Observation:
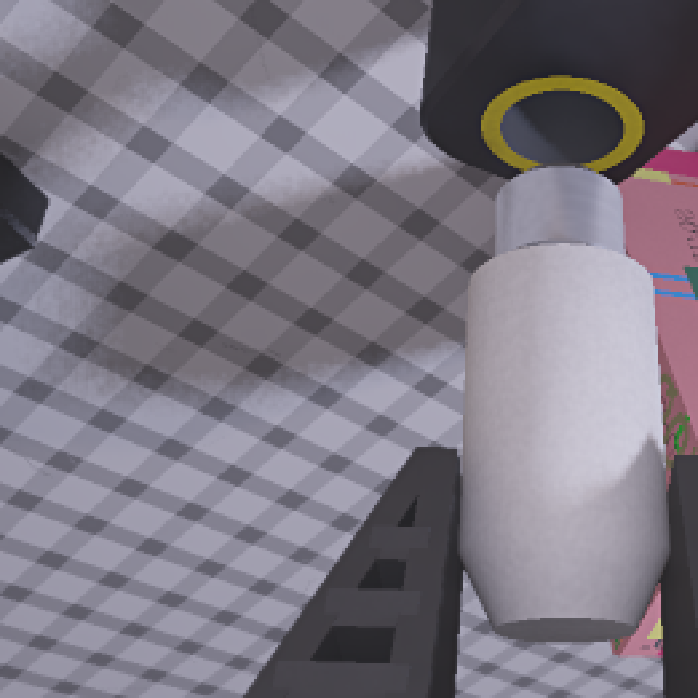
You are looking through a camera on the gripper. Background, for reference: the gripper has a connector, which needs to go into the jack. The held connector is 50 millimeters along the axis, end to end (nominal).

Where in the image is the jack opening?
[562, 129]
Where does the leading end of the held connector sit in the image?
[559, 187]
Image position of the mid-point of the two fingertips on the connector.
[563, 499]
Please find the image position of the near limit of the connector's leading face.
[559, 162]
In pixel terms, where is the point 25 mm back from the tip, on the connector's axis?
[561, 381]
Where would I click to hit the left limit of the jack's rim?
[500, 128]
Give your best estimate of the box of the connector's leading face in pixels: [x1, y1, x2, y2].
[515, 162, 602, 210]
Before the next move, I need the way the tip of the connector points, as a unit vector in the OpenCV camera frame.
[0.00, -0.85, 0.52]
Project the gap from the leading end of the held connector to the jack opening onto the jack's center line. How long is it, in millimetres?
7.3 mm
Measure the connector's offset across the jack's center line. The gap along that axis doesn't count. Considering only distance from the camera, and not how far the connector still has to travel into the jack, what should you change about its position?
Move it closer to the camera
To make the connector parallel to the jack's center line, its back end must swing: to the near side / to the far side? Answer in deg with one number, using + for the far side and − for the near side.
-1.3
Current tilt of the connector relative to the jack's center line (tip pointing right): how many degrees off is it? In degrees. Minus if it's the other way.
-1.6
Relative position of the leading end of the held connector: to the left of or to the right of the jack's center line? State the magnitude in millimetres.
0.3 mm left
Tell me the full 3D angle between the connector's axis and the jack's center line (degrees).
2.1
